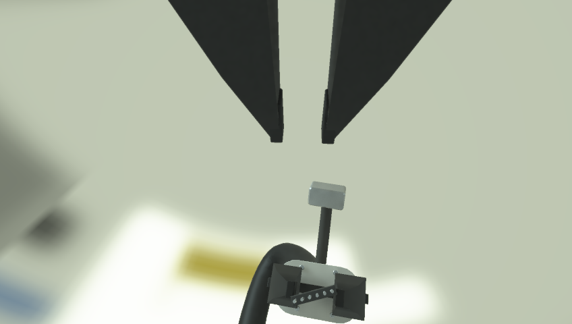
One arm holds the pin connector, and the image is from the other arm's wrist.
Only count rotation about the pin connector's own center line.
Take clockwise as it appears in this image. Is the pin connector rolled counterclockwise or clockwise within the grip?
counterclockwise
